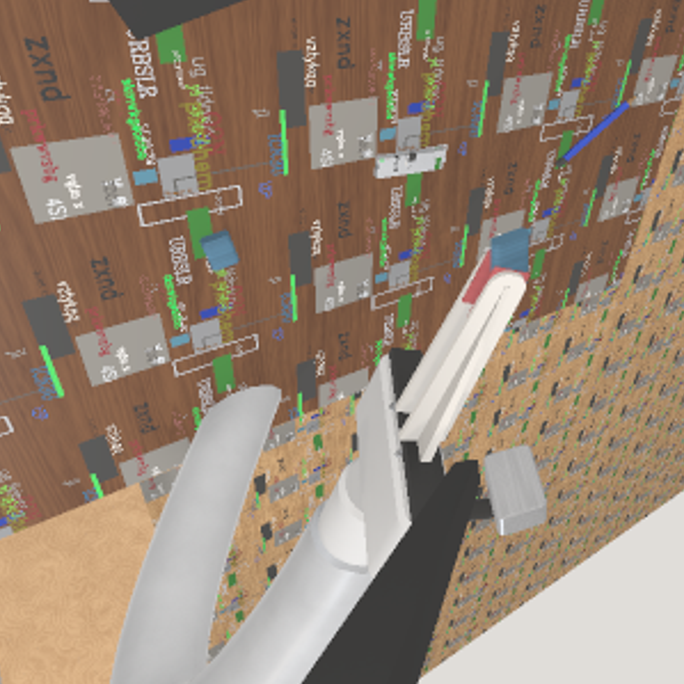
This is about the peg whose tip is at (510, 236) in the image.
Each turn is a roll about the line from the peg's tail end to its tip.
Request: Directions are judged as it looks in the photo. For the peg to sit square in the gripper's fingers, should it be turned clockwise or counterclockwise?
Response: Clockwise
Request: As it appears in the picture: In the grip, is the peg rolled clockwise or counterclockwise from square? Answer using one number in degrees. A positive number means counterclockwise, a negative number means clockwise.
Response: 19
